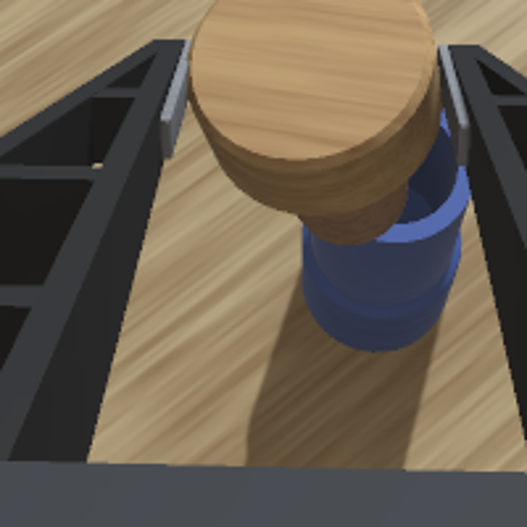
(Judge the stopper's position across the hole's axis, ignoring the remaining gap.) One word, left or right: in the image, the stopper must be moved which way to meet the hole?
right

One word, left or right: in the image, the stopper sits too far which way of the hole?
left

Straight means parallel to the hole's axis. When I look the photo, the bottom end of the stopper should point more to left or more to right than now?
left

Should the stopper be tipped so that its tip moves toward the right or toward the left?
Its tip should move toward the left.

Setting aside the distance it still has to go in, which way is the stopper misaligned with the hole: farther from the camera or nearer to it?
Nearer

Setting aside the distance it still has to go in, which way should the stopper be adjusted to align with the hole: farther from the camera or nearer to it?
Farther

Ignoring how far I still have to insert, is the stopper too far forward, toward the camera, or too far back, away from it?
It's too far forward.

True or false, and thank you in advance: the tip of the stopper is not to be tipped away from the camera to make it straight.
False

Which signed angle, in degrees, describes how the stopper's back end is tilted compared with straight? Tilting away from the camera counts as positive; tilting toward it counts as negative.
+4°

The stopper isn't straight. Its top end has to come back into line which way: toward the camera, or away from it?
toward
